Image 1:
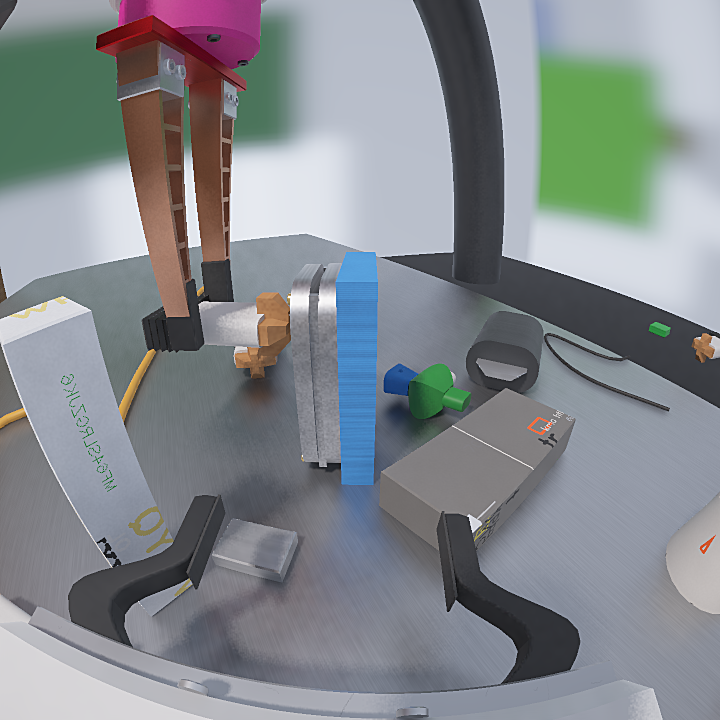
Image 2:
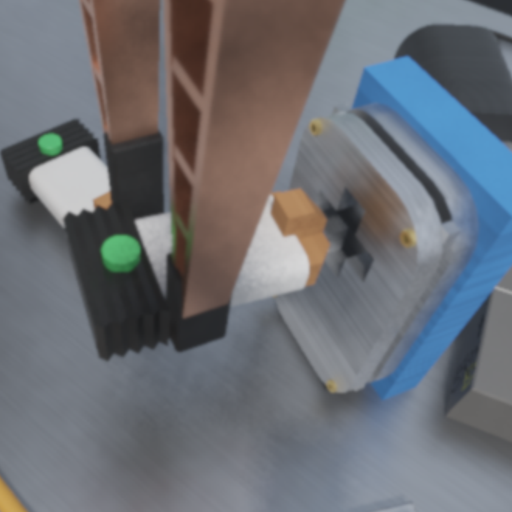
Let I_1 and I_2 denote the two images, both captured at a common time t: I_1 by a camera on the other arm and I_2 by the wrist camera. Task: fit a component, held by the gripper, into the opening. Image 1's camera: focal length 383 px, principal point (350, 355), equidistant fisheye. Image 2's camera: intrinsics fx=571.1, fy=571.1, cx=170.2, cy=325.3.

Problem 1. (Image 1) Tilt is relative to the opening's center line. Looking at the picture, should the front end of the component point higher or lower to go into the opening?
higher

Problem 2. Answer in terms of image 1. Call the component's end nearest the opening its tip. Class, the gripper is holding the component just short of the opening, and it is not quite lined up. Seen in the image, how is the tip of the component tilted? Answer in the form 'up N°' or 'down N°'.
down 3°

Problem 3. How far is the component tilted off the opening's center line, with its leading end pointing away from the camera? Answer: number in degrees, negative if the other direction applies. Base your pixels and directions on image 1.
-4

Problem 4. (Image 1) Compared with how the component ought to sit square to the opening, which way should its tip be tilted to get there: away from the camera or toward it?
Away from the camera

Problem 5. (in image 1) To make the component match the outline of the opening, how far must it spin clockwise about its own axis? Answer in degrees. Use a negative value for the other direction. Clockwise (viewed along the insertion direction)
0

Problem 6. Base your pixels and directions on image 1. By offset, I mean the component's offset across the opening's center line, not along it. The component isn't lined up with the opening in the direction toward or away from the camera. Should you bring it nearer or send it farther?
Nearer

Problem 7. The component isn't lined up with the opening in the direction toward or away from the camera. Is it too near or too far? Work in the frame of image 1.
Too far

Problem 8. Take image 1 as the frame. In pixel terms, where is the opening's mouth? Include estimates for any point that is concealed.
(303, 329)

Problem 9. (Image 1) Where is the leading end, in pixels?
(290, 325)

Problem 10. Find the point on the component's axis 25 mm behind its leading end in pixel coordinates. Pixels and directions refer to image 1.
(233, 323)

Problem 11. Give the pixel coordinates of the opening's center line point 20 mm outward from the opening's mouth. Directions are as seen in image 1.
(255, 330)

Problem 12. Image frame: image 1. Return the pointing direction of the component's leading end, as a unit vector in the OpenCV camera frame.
[0.99, 0.06, -0.11]

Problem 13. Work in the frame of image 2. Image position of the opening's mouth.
(341, 235)

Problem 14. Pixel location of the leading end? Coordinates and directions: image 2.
(317, 232)

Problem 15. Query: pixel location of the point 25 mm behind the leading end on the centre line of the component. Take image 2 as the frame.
(224, 253)

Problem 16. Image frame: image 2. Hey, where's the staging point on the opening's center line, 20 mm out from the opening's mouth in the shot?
(271, 257)

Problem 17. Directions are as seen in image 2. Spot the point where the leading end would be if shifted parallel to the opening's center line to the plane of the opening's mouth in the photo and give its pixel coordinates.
(337, 225)

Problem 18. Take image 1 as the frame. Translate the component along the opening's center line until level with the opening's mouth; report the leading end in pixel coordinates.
(304, 325)
